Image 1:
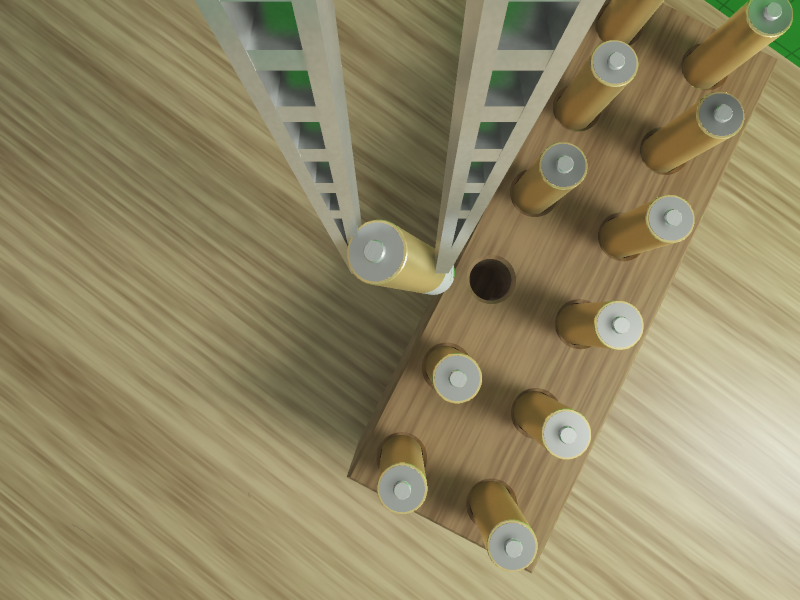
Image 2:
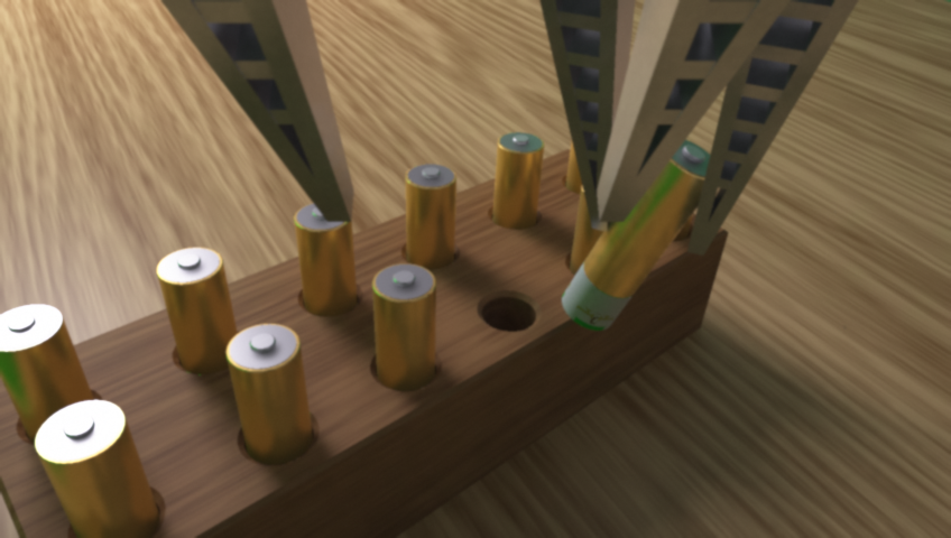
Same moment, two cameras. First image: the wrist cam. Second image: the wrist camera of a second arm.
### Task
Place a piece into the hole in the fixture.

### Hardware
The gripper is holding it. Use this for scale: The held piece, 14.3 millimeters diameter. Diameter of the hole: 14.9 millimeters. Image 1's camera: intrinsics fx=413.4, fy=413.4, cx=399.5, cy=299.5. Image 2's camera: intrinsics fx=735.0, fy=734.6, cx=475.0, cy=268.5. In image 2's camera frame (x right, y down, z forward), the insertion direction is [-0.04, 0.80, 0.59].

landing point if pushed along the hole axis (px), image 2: (582, 334)
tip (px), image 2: (586, 309)
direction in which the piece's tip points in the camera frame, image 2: [-0.35, 0.68, 0.64]
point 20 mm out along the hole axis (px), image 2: (514, 249)
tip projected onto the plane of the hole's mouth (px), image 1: (431, 276)
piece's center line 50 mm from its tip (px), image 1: (375, 251)
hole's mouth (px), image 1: (491, 279)
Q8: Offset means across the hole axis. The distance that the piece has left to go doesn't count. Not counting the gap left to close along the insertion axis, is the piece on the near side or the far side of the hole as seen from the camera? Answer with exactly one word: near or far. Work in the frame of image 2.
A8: near
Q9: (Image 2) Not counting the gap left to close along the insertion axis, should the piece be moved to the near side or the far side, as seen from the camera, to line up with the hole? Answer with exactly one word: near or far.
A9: far
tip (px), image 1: (433, 273)
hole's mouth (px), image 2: (509, 310)
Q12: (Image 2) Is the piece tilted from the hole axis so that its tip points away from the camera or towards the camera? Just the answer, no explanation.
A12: away
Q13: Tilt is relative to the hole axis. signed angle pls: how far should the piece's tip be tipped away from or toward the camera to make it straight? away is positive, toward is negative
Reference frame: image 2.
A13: -4°
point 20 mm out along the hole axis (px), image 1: (505, 272)
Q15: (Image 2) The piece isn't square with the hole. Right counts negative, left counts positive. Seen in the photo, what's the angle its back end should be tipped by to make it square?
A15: 19°
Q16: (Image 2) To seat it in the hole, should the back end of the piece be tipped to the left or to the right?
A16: left
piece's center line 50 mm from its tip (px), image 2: (692, 156)
